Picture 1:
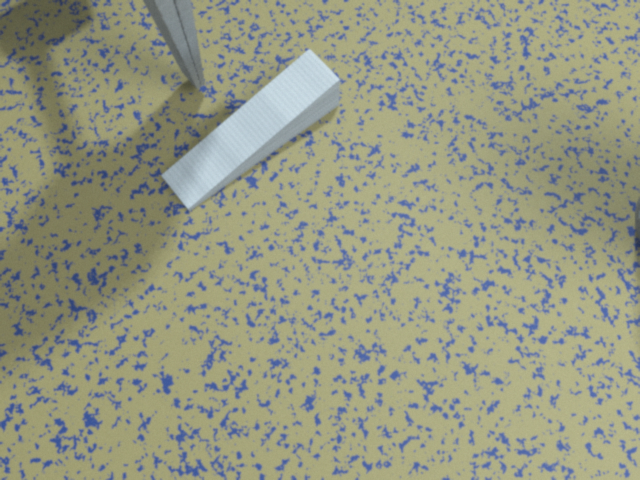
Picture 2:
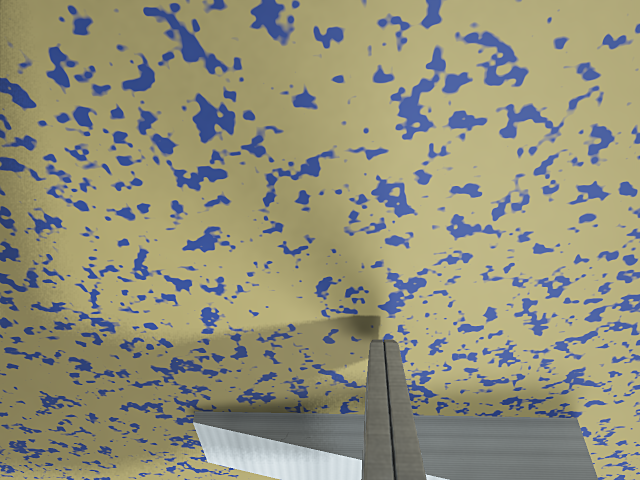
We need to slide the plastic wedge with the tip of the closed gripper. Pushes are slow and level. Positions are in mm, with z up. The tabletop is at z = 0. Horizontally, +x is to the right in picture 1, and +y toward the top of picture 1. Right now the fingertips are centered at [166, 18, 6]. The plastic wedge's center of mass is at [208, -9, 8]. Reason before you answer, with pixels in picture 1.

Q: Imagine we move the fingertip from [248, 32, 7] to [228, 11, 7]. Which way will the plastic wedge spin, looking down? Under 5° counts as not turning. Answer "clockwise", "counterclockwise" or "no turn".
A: Center of mass: [270, 119]
Path: [343, 55] to [307, 87]
The line of the push goes through the center of mass.
That leaves almost no lever to turn it.
Answer: no turn
